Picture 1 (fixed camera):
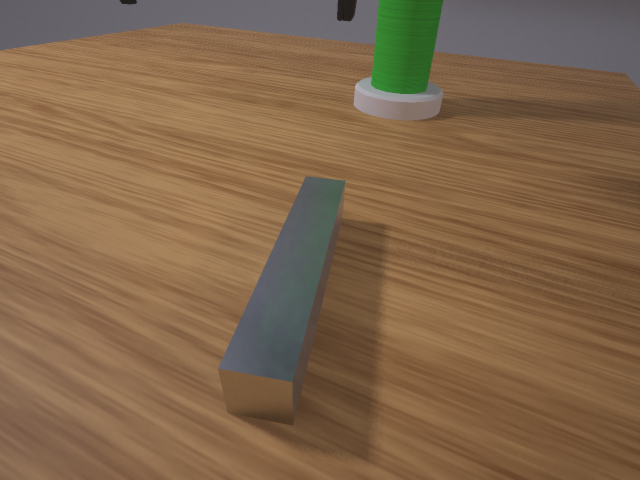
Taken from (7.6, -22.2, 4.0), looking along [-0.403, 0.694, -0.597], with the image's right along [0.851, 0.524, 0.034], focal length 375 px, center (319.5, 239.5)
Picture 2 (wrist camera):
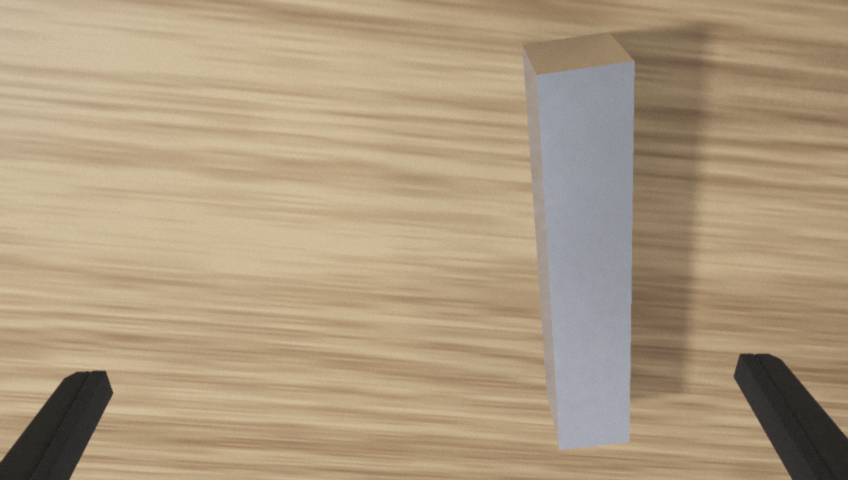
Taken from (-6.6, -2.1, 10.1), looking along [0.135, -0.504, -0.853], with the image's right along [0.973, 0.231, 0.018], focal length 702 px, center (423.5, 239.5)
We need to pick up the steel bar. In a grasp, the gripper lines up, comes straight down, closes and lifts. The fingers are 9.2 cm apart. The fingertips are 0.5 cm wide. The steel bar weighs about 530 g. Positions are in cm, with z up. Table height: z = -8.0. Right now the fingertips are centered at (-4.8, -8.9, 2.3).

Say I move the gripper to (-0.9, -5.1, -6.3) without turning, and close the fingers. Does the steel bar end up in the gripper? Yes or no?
No

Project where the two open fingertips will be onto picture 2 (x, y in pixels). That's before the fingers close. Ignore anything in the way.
(420, 29) and (818, 20)

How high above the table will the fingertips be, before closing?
1.7 cm
